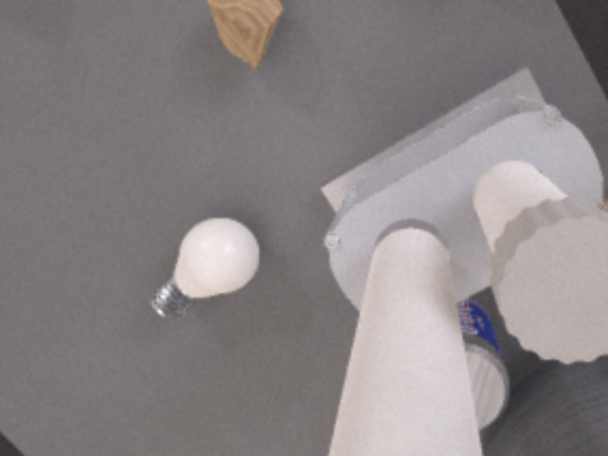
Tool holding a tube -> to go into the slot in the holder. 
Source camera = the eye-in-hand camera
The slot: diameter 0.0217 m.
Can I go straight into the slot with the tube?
Yes. It's lined up and straight, so push it straight in.
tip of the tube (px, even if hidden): [410, 264]
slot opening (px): [411, 255]
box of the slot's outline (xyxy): [373, 218, 449, 290]
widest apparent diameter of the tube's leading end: 70 px
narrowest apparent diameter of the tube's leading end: 65 px
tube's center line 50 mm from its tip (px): [408, 355]
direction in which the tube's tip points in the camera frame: [-0.01, -0.30, 0.95]
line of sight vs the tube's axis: 20 deg
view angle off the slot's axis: 19 deg
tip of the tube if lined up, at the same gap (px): [410, 265]
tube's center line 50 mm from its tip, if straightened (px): [408, 355]
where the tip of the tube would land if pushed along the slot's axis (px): [410, 254]
